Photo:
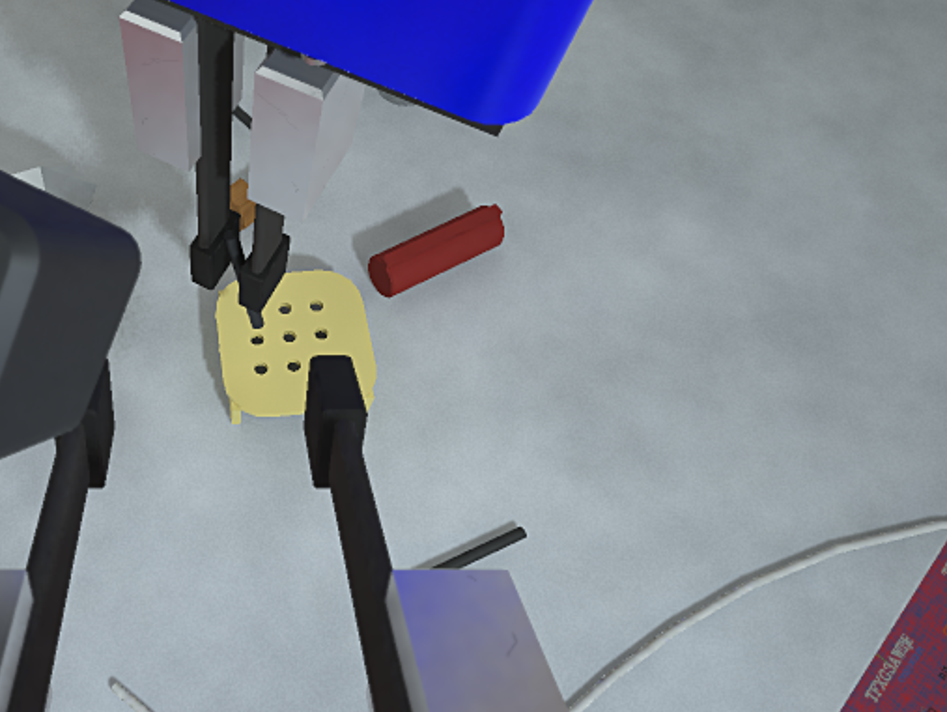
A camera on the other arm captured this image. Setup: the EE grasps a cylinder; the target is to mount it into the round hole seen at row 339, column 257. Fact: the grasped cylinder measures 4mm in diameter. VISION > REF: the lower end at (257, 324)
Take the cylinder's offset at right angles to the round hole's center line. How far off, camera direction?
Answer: 7.0 mm too close to the camera.
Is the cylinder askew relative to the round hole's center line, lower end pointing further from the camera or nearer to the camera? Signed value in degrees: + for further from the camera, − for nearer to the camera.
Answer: -8
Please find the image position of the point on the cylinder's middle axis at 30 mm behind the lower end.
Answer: (237, 256)
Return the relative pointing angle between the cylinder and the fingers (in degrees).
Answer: 17°
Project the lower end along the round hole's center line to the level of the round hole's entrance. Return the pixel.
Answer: (254, 357)
